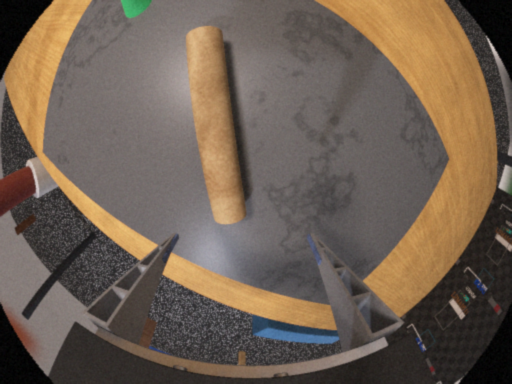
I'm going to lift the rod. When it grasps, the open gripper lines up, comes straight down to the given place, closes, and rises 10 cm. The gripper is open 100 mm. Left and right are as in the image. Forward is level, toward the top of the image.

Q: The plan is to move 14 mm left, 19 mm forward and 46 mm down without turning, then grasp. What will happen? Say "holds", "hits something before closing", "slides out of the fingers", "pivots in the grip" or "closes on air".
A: holds

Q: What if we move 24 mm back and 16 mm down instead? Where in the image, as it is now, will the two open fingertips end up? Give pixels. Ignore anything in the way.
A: (190, 245) and (298, 246)

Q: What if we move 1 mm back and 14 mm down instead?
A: (184, 226) and (302, 227)

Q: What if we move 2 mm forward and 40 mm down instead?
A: (193, 209) and (296, 209)

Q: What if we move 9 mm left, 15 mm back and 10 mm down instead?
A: (177, 241) and (291, 243)

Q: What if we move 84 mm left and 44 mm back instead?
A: (123, 261) and (206, 274)

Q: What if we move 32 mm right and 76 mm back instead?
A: (227, 294) and (323, 289)

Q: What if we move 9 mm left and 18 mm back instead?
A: (174, 251) and (293, 253)
